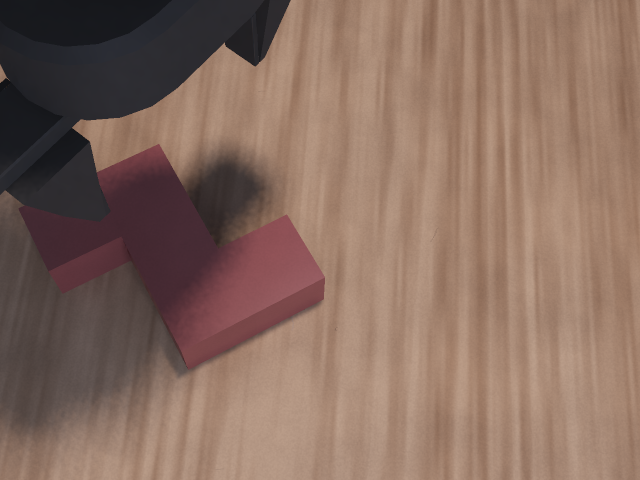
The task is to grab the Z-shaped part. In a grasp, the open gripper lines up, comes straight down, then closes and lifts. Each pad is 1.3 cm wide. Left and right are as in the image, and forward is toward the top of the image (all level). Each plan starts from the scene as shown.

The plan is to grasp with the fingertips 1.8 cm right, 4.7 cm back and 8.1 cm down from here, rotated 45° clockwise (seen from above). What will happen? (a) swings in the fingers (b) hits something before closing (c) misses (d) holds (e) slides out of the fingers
e

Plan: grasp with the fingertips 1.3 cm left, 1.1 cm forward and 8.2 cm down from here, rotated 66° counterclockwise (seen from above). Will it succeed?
No

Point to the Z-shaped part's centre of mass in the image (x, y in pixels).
[173, 254]

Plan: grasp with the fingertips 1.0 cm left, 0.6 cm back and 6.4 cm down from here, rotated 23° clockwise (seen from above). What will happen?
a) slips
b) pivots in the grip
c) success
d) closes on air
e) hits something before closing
d

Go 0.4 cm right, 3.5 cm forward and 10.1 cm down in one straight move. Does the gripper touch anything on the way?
Yes.

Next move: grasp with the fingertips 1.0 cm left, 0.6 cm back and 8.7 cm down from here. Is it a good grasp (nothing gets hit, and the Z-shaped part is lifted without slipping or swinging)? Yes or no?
Yes

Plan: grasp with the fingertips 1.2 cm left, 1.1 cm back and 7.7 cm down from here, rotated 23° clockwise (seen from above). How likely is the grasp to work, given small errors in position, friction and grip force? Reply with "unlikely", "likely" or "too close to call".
likely

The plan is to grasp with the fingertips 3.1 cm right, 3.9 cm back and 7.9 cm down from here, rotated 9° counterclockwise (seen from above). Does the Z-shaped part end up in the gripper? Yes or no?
No

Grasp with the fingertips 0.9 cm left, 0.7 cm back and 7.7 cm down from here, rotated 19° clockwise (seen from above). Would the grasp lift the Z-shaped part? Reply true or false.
true

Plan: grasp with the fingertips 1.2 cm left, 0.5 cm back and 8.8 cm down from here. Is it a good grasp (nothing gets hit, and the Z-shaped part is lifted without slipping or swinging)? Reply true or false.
true
